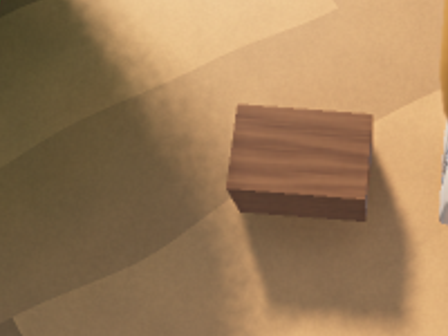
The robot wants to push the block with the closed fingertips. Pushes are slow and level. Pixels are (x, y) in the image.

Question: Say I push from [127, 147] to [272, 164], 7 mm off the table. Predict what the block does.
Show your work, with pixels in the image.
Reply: In the image, it goes mostly right.
The center of mass is at [303, 164]. Projected to the push's height, it's at [304, 168].
The push's line passes through the center of mass.
Pushing right, through the center of mass, slides it with almost no turn.
Answer: It slides along with almost no turn.
